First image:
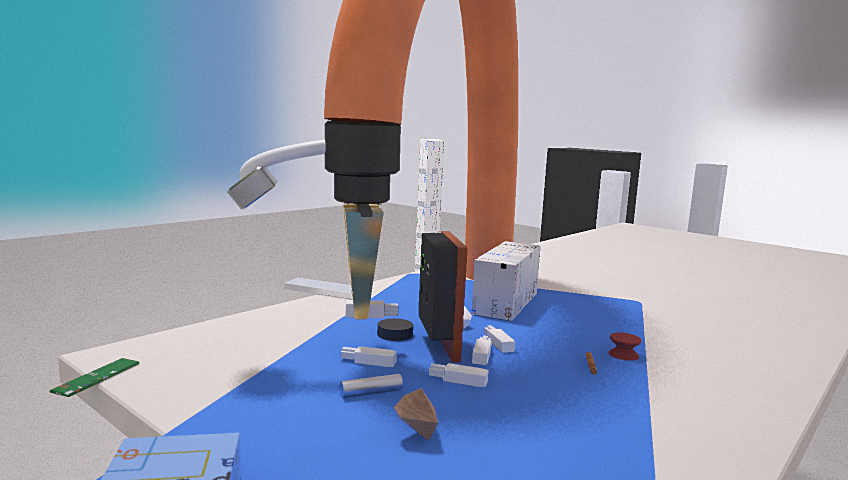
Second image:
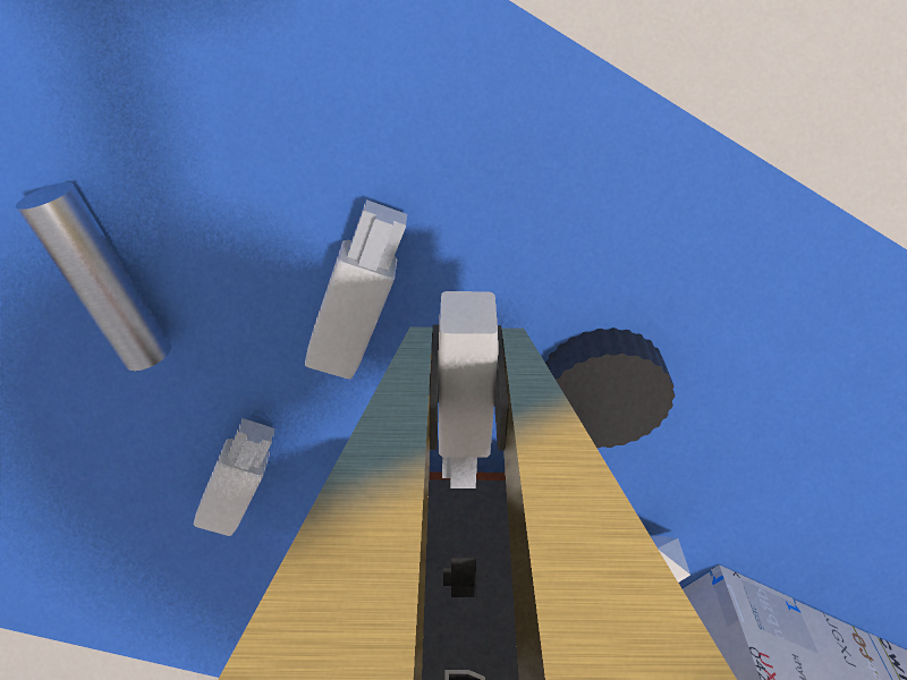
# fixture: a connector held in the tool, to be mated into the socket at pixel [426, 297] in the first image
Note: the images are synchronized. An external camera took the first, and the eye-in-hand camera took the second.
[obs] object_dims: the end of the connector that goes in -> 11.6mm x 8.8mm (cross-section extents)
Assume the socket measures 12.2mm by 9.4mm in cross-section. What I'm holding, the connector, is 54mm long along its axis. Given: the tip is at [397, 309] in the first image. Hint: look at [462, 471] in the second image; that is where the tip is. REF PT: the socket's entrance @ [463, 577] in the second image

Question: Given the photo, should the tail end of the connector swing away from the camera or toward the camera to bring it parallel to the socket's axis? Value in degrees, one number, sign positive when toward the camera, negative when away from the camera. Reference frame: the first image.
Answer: -1
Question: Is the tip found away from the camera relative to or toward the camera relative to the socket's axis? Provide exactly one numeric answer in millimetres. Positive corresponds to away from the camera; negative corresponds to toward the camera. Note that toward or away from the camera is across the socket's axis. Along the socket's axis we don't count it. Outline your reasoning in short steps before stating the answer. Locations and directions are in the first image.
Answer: The first image: tip at [397, 309], socket at [426, 297]
The second image: tip at [462, 471], socket at [463, 577]
Let g be the gap along the axis, d the offset away from the first image's camera, and s the offset downward in the first image
s ≈ 12.5 mm
In the first image it looks 30.3 mm out along the axis: 0.98 g + 0.18 d = 30.3
In the second image it looks -1.5 mm across the axis (right is positive): 0.94 d - 0.35 s = -1.5
Solving: g = 30.4 mm, d = 3.1 mm
Answer: 3.1
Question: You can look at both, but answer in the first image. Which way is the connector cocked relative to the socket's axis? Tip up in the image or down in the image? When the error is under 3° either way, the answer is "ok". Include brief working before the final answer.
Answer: Tip at [397, 309]
50 mm back along its center line: [349, 308]
If it were straight, that would be at [349, 310]
The difference has a component of 1.5 px up in the image
At about 0.97 px/mm, that's 1.5 / 0.97 = 1.5 mm
Its tail end leans asin(1.5 / 50) = 2° that way, so its tip points down in the image
Answer: ok
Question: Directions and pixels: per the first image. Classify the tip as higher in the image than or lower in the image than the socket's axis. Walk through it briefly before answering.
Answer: Tip at [397, 309], socket at [426, 297]
Gap along the axis ≈ 30.3 mm
Pushed straight in, it lands at [426, 309]
Its miss has a component of 11.9 px down in the image
Scale that way ≈ 0.95 px/mm
Offset = 11.9 / 0.95 = 12.5 mm
Answer: Lower
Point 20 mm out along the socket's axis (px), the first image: [407, 297]
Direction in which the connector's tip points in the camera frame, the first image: [0.98, 0.04, 0.18]
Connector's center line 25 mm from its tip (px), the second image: [465, 406]
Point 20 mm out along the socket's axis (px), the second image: [465, 534]
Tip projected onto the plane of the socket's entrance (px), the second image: [460, 538]
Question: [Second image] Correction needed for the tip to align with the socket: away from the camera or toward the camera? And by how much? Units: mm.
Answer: 12.8 mm toward
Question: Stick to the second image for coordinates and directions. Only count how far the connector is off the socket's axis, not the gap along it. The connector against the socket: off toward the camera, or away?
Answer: away
